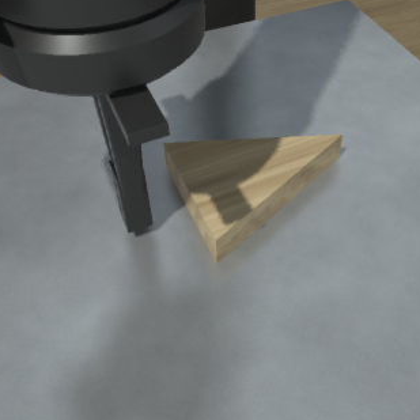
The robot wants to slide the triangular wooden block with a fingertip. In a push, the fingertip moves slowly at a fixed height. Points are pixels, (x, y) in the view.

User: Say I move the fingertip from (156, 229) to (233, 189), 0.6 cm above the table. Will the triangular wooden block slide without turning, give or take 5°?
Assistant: Yes.
